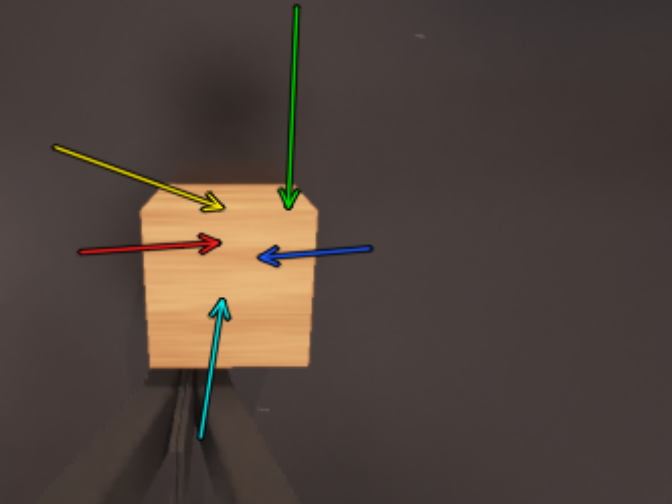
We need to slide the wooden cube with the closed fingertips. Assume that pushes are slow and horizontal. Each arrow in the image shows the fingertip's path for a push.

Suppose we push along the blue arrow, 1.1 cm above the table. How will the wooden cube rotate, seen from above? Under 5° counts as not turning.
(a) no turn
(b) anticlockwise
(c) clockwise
a
